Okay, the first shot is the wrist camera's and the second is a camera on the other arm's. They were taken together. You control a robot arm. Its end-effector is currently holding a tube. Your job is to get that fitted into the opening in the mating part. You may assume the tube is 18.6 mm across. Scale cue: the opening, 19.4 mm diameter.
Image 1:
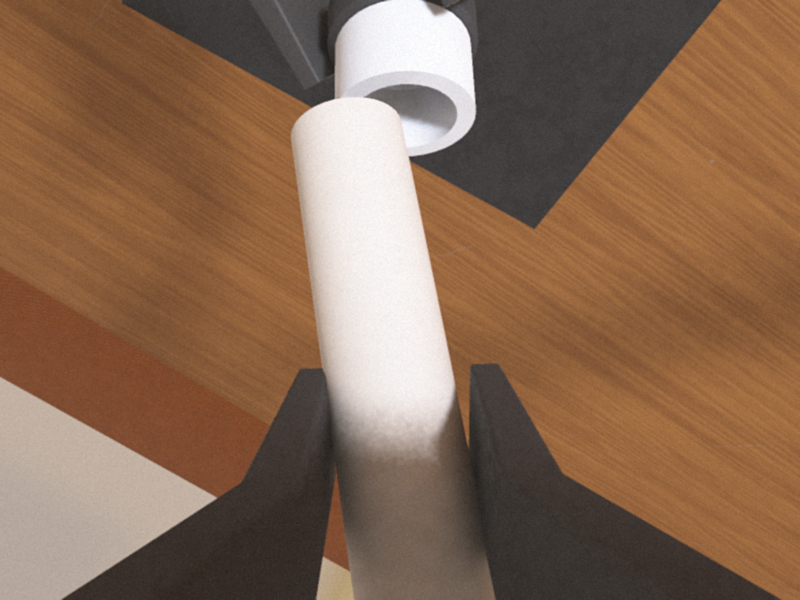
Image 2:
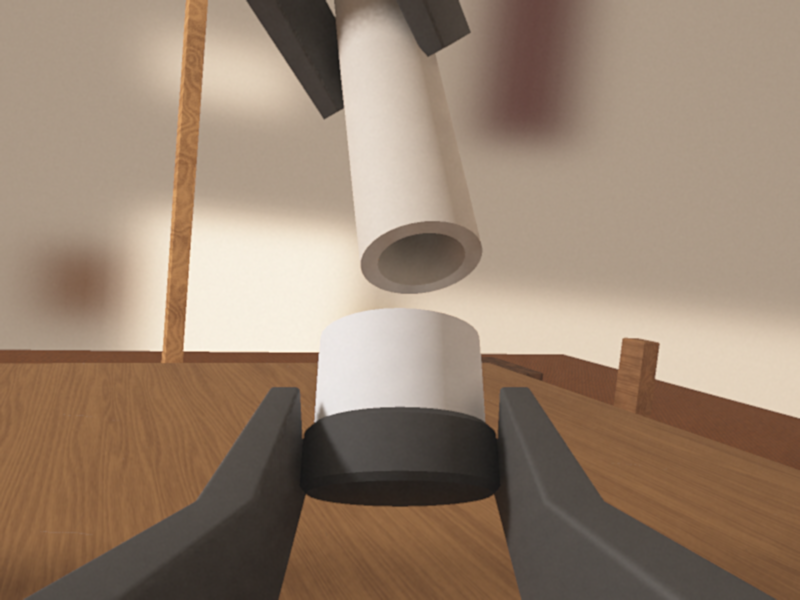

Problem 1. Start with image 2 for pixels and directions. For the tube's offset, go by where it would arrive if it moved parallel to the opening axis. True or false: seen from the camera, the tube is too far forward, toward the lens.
True

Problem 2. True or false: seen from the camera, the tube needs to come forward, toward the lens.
False

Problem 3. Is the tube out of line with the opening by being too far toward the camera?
Yes

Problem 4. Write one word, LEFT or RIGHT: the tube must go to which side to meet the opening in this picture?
LEFT

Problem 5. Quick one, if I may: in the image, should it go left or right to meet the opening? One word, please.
left

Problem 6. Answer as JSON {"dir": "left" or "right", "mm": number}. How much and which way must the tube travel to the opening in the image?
{"dir": "left", "mm": 3.5}

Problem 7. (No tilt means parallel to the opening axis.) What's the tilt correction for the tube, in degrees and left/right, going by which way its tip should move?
6.8° left

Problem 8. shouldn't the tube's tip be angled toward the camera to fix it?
no

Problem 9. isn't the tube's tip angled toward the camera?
yes
